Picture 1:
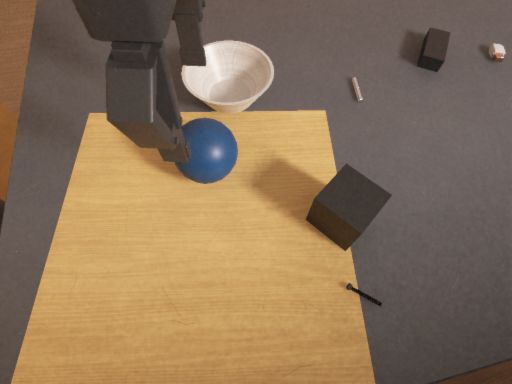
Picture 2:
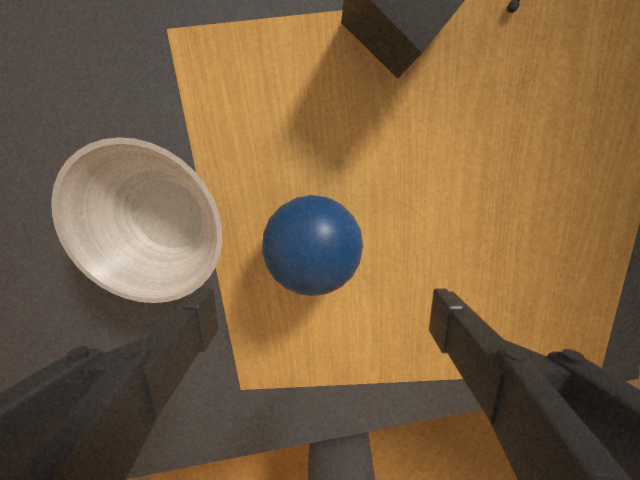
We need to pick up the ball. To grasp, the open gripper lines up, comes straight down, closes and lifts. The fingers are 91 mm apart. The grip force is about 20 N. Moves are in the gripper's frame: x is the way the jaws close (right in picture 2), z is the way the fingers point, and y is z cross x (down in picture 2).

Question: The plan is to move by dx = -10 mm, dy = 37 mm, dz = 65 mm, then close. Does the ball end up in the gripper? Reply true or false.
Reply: false

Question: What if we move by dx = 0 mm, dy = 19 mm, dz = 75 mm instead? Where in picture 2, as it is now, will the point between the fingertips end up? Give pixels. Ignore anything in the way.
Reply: (324, 276)
